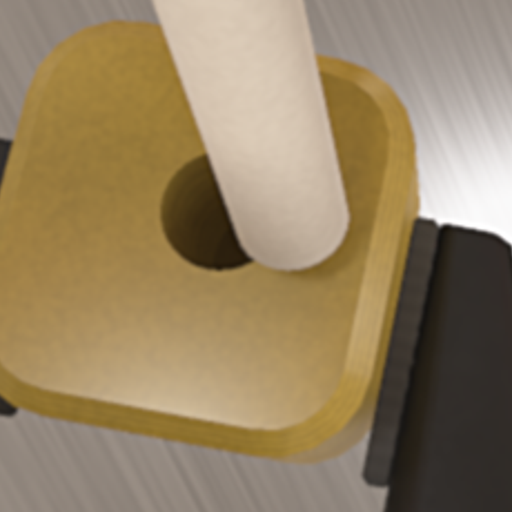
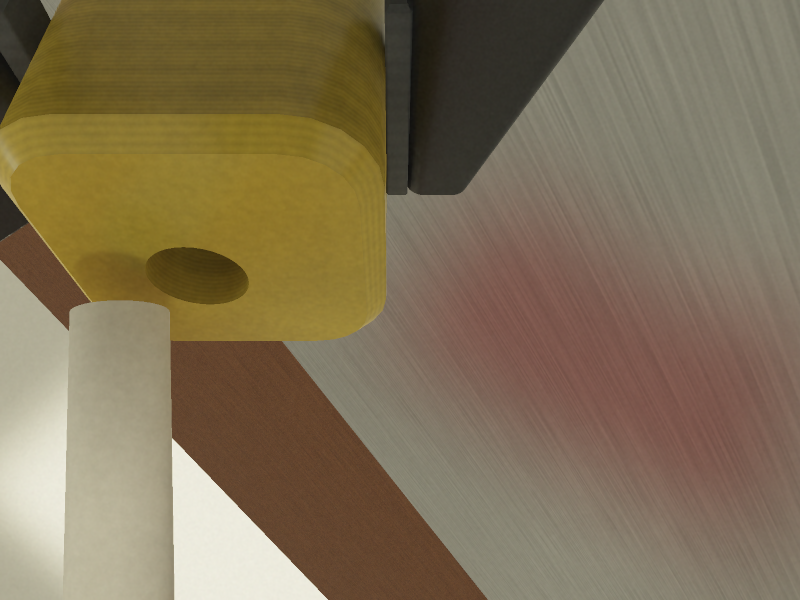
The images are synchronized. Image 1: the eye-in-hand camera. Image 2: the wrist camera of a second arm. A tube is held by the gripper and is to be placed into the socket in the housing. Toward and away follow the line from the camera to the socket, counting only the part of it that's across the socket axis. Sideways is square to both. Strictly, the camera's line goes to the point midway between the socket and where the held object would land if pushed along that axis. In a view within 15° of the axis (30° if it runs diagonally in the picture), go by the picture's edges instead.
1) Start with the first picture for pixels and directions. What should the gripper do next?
Swing the tube's tail end 3 deg right and 18 deg down in the image, pivoting on its leading end. Move the tube 5.9 mm left and 1.6 mm up in the image. Then push it straight in.
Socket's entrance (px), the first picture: [222, 210]
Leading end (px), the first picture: [292, 220]
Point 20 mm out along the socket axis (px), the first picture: [171, 146]
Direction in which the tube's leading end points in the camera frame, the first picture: [0.01, 0.50, 0.86]
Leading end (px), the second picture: [121, 312]
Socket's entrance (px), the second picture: [197, 277]
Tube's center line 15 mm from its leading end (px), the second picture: [120, 484]
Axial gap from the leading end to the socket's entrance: 4.2 mm
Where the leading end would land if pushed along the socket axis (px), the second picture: [131, 274]
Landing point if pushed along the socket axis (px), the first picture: [298, 231]
